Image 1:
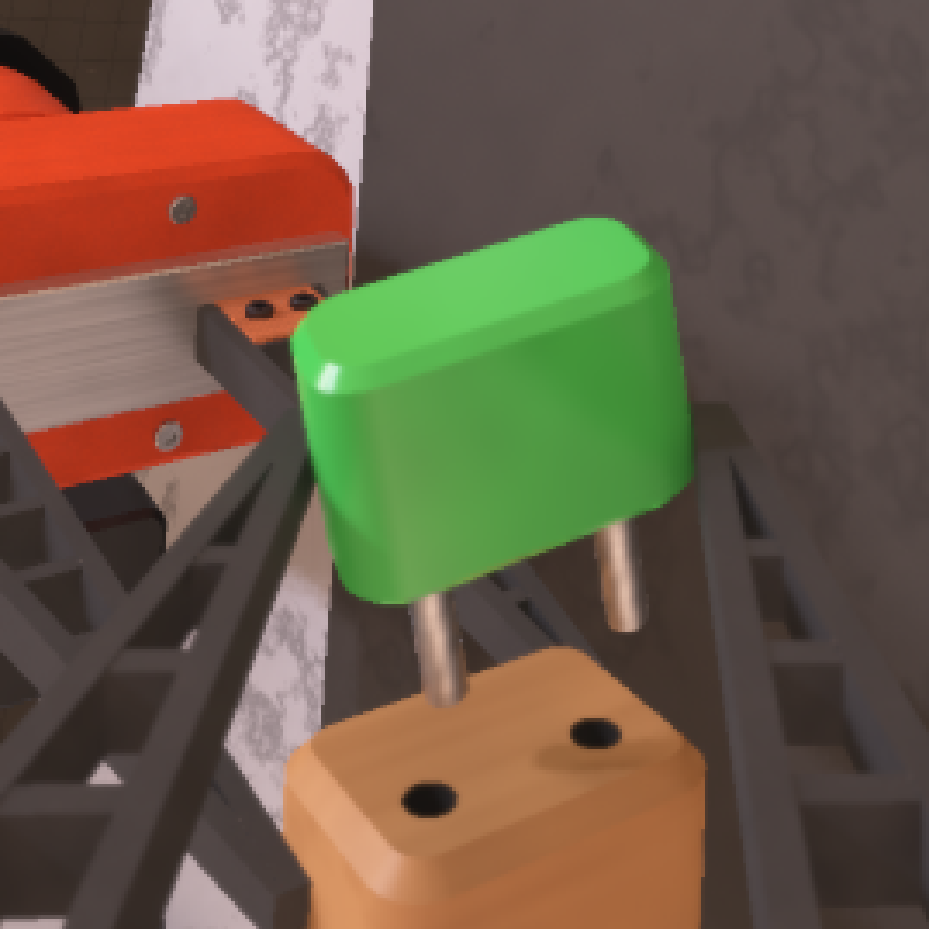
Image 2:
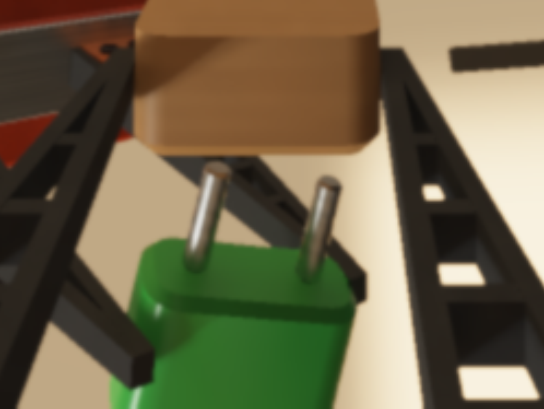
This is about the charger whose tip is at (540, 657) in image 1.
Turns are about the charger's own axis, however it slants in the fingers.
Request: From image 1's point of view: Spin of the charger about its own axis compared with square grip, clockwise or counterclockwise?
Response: counterclockwise
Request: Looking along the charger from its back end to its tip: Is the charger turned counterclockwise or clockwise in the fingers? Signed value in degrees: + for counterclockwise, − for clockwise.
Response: 21
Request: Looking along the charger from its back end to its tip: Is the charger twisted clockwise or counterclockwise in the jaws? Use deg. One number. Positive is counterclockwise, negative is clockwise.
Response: 21
